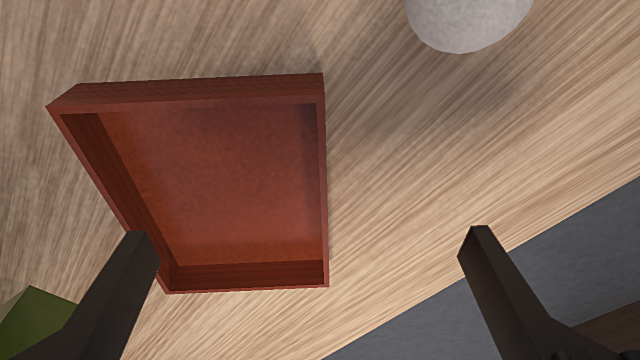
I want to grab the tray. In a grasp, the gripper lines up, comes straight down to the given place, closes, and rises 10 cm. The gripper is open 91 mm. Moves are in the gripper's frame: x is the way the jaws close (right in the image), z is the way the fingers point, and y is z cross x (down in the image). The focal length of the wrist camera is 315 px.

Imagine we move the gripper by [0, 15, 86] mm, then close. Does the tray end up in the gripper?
Yes.

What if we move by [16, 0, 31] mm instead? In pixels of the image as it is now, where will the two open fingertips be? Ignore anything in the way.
[230, 178] and [474, 176]

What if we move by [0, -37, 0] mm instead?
[99, 139] and [512, 137]
